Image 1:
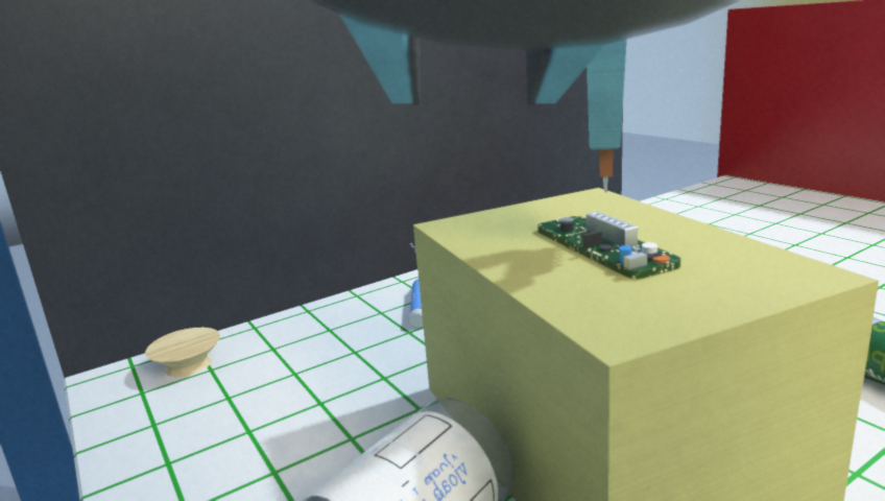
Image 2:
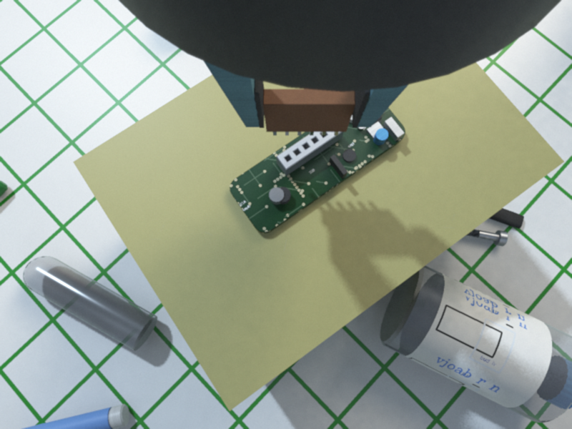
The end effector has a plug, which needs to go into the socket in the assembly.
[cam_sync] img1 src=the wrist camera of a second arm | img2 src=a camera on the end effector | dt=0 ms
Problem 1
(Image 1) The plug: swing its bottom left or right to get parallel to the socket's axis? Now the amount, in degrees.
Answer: 0°
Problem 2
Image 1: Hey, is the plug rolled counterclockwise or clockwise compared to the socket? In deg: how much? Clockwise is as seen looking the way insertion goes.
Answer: clockwise, 35°
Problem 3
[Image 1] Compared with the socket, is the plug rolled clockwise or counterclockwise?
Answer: clockwise
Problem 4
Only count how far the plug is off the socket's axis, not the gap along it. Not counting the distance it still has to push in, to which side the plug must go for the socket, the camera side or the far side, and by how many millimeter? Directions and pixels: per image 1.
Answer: To the camera side, 2.9 mm.
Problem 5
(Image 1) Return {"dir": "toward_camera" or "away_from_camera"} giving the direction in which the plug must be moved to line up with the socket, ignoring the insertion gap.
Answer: {"dir": "toward_camera"}
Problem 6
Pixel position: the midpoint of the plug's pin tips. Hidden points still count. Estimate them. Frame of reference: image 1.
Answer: (605, 185)
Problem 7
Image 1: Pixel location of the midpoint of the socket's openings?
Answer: (610, 219)
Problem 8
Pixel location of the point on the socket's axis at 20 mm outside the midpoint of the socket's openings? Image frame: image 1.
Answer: (611, 182)
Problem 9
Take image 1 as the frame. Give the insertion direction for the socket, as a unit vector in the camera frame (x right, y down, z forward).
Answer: [0.08, 0.94, 0.32]
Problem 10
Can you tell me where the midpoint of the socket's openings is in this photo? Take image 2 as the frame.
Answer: (310, 142)
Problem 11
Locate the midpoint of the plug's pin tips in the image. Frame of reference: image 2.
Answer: (305, 133)
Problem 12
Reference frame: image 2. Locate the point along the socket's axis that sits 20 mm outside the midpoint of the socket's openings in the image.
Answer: (312, 124)
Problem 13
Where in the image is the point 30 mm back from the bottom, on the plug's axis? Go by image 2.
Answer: (308, 99)
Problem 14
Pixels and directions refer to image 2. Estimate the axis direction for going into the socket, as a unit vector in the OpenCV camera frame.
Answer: [0.00, 0.21, 0.98]
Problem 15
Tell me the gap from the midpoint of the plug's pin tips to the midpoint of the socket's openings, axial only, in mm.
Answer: 17.7 mm
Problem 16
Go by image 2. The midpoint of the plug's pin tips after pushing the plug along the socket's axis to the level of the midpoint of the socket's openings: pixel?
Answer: (304, 148)
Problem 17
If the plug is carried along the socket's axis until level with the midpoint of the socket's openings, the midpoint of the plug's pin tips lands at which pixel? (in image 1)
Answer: (605, 218)
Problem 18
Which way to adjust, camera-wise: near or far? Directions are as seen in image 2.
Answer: Far.
